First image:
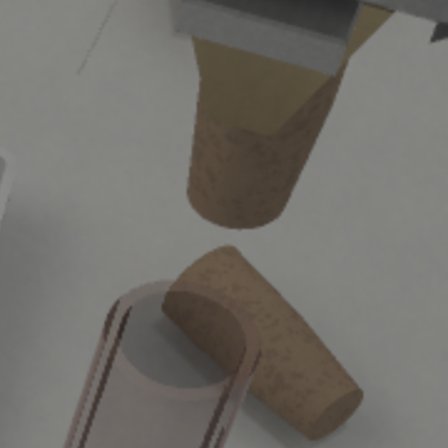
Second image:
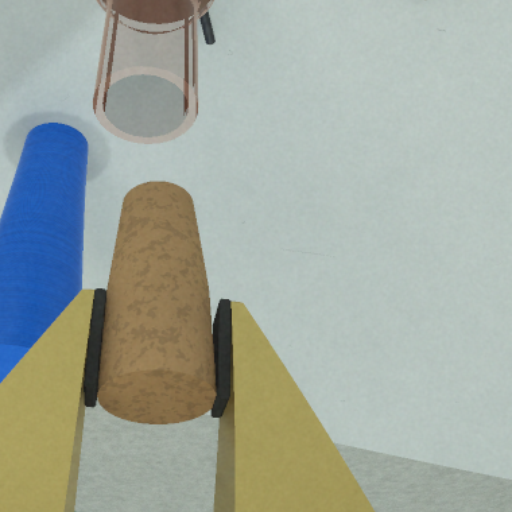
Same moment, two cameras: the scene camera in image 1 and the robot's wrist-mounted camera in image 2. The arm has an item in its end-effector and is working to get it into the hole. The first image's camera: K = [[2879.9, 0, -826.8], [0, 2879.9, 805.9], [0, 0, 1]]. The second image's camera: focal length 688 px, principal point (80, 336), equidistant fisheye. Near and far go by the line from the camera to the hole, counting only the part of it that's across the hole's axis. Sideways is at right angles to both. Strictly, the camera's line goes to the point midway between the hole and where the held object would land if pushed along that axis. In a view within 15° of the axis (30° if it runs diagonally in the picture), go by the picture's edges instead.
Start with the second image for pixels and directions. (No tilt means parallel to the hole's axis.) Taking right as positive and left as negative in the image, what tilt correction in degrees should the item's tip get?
2.5°
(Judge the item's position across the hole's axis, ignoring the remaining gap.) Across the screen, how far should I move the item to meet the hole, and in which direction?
4 mm to the left
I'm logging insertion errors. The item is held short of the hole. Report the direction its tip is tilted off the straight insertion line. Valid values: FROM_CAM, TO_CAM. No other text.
FROM_CAM
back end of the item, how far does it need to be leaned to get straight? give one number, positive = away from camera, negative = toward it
+3.3°
